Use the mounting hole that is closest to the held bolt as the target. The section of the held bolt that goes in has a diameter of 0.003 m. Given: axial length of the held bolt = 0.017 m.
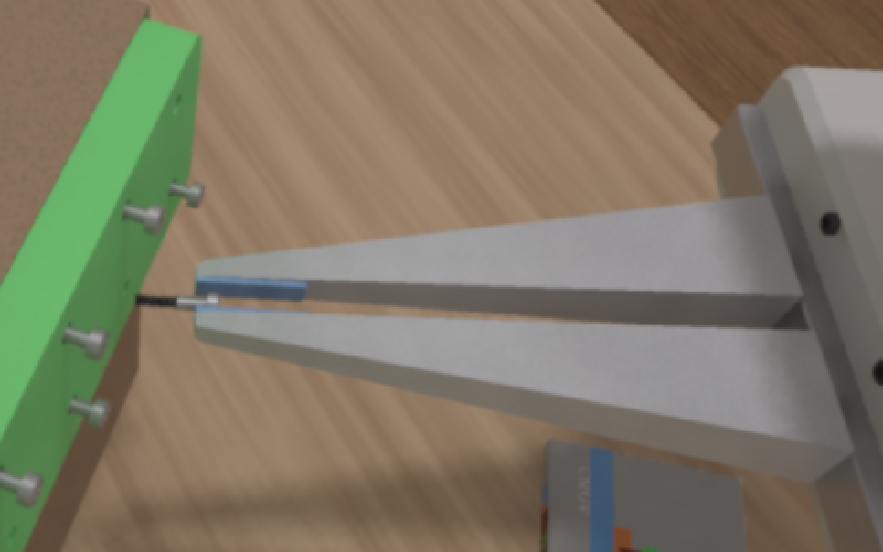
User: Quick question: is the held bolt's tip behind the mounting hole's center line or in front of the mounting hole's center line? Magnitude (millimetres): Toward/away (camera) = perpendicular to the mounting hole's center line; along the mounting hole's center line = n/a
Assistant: In front, 1.7 mm
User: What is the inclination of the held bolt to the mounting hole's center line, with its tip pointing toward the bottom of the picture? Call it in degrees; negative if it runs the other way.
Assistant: 15
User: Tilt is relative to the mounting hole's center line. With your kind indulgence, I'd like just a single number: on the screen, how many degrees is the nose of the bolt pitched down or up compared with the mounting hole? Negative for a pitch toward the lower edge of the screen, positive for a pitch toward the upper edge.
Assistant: -15°
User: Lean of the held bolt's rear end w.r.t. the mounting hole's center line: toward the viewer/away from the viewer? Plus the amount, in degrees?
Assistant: Unclear from this view: probably between 14° toward and 14° away. I'd look again from closer, or from another side.
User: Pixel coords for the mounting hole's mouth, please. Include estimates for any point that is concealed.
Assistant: (125, 289)
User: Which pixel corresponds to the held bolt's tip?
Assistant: (134, 300)
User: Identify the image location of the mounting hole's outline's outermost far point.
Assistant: (127, 289)
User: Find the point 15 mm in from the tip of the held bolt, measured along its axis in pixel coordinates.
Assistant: (206, 304)
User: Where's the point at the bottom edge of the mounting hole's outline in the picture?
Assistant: (122, 298)
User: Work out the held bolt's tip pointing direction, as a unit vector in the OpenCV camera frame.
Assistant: [-1.00, -0.06, -0.02]
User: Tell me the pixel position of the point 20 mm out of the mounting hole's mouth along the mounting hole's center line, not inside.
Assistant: (216, 319)
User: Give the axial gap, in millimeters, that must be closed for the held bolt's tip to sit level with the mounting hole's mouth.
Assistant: 2.8 mm
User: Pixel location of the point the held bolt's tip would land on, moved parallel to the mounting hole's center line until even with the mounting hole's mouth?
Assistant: (121, 296)
